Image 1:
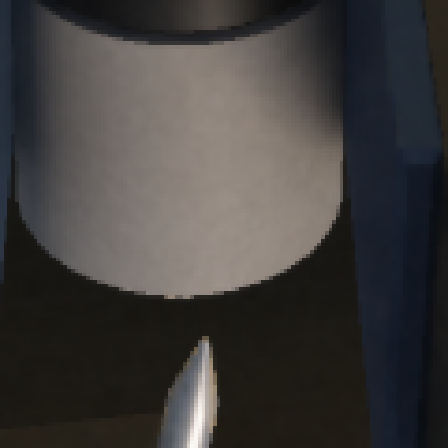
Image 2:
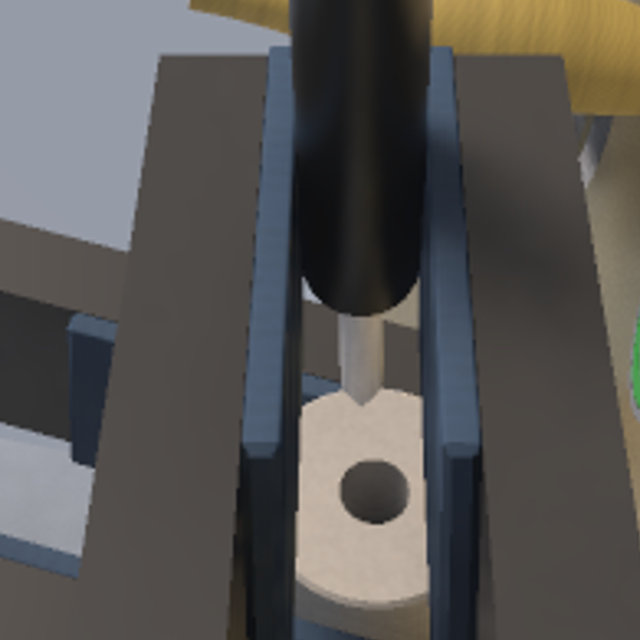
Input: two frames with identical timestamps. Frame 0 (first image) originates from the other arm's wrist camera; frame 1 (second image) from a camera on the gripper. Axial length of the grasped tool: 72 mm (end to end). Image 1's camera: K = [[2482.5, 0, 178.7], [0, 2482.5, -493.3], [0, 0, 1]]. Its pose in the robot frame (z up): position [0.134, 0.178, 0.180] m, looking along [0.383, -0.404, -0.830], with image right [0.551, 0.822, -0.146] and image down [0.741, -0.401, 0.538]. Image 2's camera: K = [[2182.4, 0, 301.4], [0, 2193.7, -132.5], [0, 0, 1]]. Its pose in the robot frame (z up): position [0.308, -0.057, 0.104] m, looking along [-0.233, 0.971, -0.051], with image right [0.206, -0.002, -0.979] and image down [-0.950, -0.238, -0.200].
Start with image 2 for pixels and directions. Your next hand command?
Swing the grasped tool's tail end 9 degrees away from the viewer, pivoting on its tip. Shift the grasped tool 0.17 cm to the right and 0.19 cm toward the viewer. Then slide it straight in.
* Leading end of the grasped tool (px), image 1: (205, 340)
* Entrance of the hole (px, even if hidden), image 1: (179, 187)
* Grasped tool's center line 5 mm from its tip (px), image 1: (192, 402)
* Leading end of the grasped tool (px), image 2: (361, 404)
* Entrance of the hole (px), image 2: (374, 491)
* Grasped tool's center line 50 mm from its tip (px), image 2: (360, 81)
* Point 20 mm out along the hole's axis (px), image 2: (388, 358)
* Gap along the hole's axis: 0.99 cm
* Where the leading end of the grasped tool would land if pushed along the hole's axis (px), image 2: (355, 468)
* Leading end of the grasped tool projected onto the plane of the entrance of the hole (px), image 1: (206, 209)
